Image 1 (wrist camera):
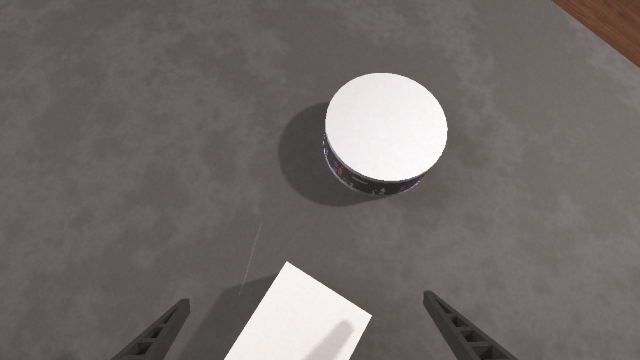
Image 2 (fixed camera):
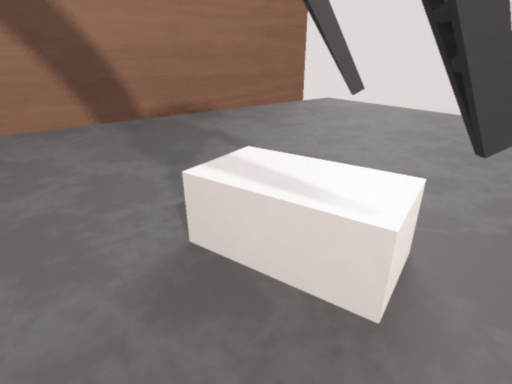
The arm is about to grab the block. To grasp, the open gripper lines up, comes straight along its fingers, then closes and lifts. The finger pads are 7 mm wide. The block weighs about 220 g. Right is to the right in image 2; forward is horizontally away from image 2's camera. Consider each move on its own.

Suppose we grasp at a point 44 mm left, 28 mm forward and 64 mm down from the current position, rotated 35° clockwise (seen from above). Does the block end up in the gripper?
Yes.

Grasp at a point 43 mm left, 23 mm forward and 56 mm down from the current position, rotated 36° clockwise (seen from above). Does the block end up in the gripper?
Yes.

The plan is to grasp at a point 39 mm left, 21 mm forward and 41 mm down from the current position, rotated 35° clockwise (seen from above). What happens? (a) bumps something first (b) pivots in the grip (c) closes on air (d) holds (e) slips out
d

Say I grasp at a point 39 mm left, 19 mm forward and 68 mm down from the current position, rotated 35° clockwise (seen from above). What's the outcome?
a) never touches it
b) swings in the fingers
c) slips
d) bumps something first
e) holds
e

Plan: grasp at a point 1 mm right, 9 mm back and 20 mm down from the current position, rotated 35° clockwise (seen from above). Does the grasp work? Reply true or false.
false

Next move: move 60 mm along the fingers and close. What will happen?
It slips out as the fingers close.

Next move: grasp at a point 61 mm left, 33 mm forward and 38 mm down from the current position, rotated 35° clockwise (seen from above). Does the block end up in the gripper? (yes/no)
yes

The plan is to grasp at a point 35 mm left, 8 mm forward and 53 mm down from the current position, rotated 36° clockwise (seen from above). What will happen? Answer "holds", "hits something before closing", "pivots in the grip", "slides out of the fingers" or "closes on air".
holds

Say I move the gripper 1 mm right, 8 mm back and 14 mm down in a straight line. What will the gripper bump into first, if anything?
Nothing

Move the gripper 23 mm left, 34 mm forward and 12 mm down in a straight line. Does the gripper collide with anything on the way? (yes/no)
no
